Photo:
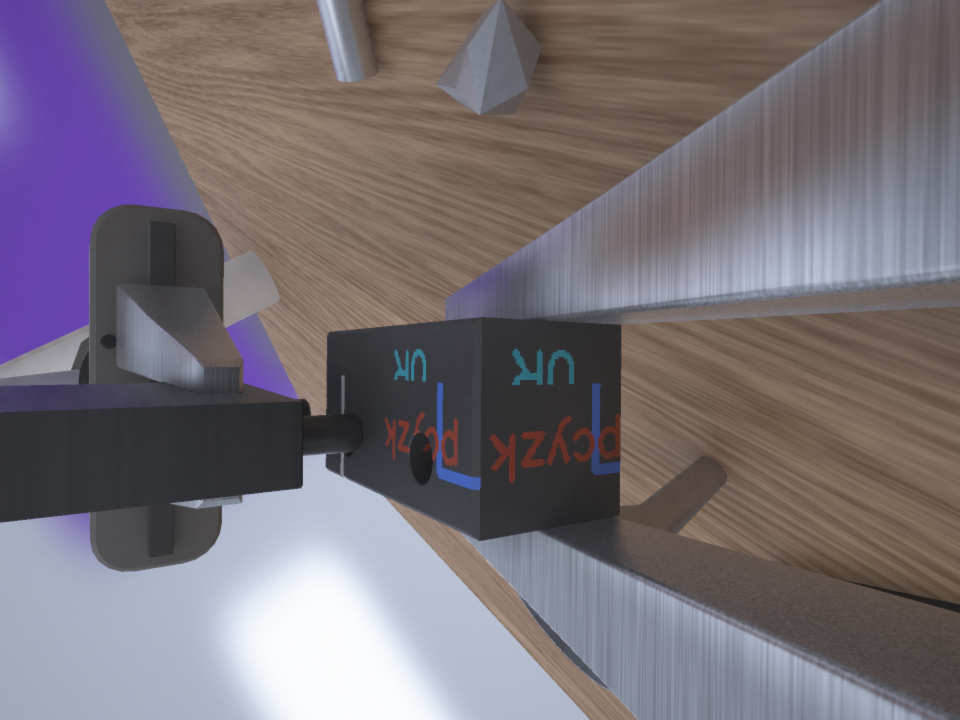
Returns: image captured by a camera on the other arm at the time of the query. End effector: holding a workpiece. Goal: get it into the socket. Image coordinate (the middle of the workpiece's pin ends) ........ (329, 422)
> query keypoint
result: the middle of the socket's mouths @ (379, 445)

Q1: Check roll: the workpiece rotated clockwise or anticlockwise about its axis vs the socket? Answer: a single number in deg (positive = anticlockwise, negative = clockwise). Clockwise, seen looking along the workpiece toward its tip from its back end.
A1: -2

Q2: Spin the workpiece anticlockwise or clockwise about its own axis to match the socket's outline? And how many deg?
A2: 2° anticlockwise

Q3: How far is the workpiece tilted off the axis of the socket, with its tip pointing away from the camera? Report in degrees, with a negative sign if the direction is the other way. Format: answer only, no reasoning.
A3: 0

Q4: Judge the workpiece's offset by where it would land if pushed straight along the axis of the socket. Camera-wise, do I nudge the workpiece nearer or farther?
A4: nearer

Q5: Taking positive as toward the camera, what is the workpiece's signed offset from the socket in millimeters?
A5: -28.0 mm

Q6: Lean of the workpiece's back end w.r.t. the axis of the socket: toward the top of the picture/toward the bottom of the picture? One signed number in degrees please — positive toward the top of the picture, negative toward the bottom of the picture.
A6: 0
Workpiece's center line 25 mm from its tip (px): (215, 428)
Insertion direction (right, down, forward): [0.84, 0.01, 0.54]

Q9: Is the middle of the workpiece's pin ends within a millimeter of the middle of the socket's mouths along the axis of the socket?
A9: Yes
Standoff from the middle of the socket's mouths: 0.2 mm
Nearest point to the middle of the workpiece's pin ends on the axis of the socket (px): (378, 446)
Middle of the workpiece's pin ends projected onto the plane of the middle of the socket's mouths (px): (330, 422)
